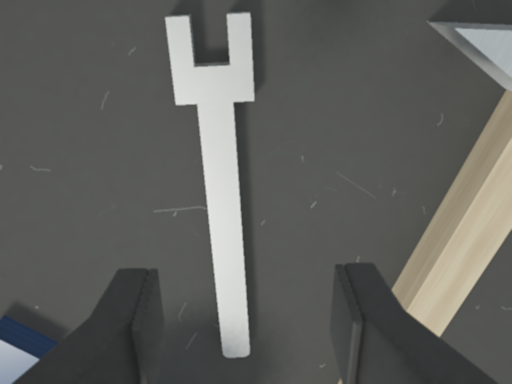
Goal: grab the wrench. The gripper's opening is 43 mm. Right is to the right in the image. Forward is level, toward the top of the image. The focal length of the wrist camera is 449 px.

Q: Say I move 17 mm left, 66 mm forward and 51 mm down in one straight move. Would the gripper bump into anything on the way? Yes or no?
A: No

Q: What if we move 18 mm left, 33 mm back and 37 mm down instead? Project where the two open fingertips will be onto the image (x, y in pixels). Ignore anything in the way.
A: (136, 309) and (257, 306)

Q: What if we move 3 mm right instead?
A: (174, 302) and (343, 298)
